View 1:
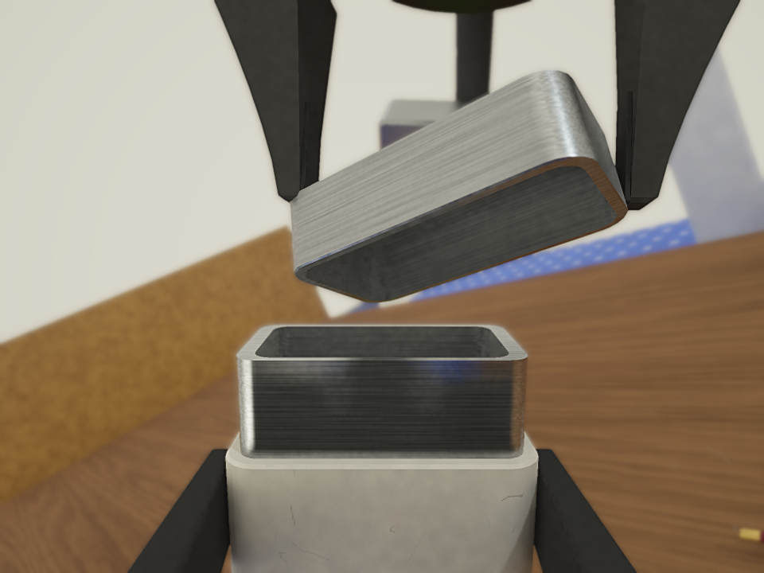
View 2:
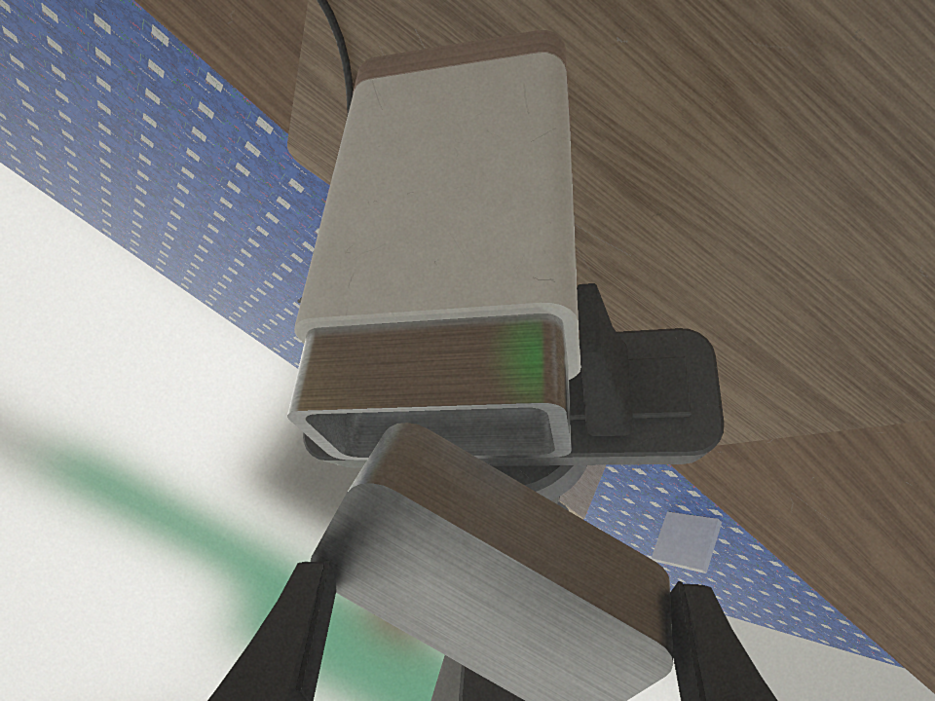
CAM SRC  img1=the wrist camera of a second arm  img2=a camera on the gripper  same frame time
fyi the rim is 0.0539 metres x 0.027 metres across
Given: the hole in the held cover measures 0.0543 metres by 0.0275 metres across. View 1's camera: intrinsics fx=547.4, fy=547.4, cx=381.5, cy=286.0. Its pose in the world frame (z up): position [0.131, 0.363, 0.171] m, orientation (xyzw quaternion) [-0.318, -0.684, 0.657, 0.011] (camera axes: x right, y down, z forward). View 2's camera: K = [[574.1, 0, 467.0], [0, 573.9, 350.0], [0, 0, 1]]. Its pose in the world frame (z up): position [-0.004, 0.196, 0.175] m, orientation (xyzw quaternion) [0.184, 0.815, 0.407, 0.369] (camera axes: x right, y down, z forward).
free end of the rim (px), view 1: (382, 340)
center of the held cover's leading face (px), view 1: (453, 248)
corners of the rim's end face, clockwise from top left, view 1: (263, 324), (500, 324), (533, 360), (230, 360)
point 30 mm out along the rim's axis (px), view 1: (382, 189)
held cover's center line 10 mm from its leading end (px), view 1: (445, 201)
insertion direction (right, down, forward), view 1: [0.00, 0.99, 0.17]
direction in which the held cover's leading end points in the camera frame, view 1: [0.11, 0.93, -0.35]
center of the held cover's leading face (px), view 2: (500, 541)
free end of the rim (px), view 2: (433, 435)
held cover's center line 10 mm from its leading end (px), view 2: (487, 585)
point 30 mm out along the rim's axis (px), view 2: (418, 595)
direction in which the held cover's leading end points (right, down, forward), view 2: [0.26, -0.49, 0.83]
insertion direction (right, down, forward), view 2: [0.06, -0.86, 0.51]
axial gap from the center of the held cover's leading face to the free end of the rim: 19 mm
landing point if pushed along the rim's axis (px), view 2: (503, 445)
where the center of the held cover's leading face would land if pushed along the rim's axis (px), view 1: (451, 348)
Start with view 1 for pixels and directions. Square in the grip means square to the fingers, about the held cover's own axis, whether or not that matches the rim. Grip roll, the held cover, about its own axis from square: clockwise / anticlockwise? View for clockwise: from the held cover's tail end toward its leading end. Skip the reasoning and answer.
clockwise
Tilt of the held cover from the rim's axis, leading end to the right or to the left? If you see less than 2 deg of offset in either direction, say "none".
right
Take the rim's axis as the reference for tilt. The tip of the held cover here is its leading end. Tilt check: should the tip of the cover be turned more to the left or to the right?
left
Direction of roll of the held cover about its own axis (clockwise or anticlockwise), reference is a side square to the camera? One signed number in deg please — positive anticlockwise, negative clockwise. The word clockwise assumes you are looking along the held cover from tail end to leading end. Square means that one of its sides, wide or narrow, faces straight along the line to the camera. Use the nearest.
-24.4
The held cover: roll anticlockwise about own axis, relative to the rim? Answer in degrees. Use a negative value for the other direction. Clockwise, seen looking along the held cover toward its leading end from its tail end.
-33.6
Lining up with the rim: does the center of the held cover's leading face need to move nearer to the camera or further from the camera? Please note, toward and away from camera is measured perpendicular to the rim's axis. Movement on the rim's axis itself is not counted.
further
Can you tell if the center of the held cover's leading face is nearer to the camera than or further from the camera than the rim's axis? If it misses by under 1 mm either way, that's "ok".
nearer
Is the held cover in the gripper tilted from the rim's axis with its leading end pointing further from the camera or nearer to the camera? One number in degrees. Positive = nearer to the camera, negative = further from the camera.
29.8
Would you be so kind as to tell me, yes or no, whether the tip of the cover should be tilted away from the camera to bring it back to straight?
Yes
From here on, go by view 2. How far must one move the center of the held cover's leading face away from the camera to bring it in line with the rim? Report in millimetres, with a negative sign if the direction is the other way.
-3
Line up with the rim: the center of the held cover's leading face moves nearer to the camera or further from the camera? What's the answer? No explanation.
nearer
